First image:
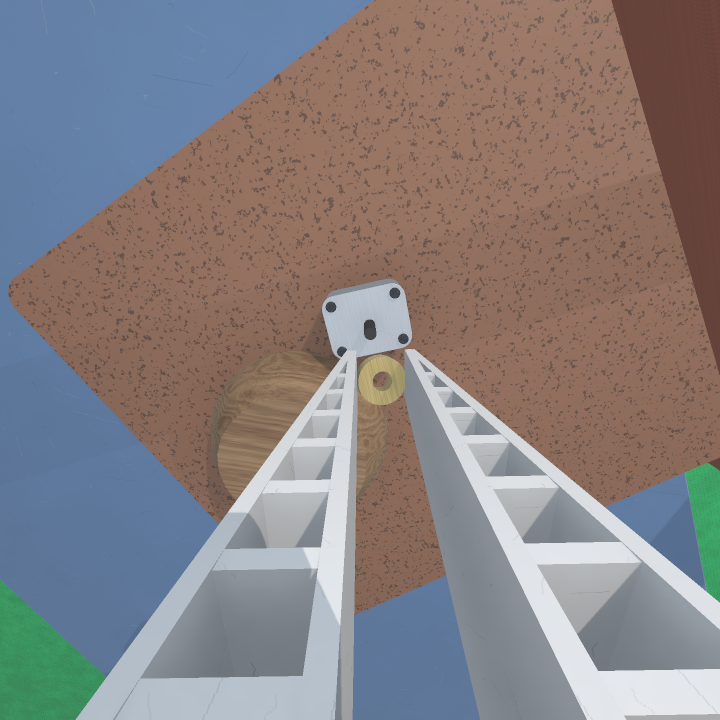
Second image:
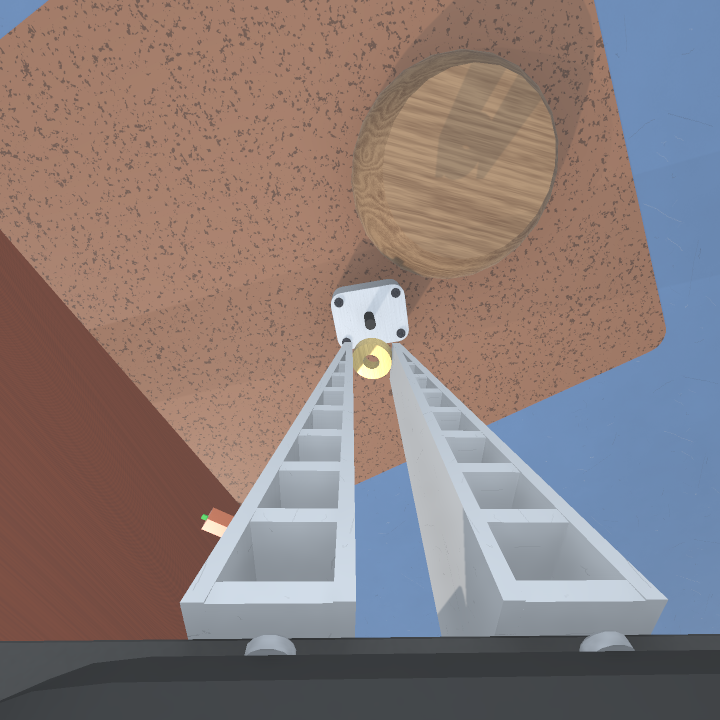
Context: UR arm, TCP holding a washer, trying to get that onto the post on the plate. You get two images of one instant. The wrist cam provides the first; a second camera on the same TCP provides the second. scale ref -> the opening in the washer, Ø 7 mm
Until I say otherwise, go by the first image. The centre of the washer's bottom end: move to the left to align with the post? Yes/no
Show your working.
Leading end at (378, 377), post at (370, 334)
Gap along the axis ≈ 54.9 mm
Pushed straight on, it lands at (373, 337)
Its miss has a component of 2.9 px to the right
Scale that way ≈ 1.96 px/mm
Offset = 2.9 / 1.96 = 1.5 mm
Answer: yes
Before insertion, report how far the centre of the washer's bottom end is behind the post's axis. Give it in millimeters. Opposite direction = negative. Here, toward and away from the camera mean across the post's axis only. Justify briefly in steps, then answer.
The first image: leading end at (378, 377), post at (370, 334)
The second image: leading end at (373, 354), post at (370, 324)
Let g be the gap along the axis, d the offset away from the first image's camera, and s the offset to the right in the first image
s ≈ 1.5 mm
In the first image it looks 16.1 mm out along the axis: 0.26 g + 0.96 d - 0.01 s = 16.1
In the second image it looks 13.2 mm out along the axis: 0.27 g - 0.95 d - 0.12 s = 13.2
Solving: g = 55.6 mm, d = 1.7 mm
Answer: 1.7
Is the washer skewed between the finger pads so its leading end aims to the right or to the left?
left
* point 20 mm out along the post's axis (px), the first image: (371, 345)
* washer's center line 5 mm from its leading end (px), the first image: (381, 380)
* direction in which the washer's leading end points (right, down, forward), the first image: [-0.18, -0.15, 0.97]
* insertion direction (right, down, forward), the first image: [0.00, -0.33, 0.94]
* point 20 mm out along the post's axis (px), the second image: (372, 334)
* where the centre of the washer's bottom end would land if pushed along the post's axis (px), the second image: (367, 321)
